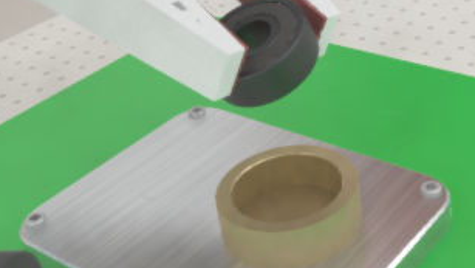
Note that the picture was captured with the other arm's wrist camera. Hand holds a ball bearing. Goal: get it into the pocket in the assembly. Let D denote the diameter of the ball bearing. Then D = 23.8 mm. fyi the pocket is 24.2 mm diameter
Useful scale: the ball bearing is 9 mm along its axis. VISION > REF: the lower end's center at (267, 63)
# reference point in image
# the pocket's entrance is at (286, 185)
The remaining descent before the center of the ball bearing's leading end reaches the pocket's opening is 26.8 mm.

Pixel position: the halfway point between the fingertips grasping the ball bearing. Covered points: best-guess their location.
(280, 54)
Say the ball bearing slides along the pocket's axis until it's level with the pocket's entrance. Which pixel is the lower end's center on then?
(283, 170)
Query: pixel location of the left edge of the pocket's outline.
(231, 195)
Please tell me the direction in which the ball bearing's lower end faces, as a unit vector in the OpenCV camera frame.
[0.34, 0.74, 0.58]
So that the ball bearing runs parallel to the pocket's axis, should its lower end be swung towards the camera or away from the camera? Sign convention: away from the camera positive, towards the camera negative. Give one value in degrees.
-15
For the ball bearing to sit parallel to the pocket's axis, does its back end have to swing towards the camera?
no
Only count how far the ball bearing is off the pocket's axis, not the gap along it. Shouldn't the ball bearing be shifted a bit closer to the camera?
Yes
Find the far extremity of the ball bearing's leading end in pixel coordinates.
(258, 30)
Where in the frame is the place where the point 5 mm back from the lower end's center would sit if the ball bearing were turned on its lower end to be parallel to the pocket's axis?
(263, 42)
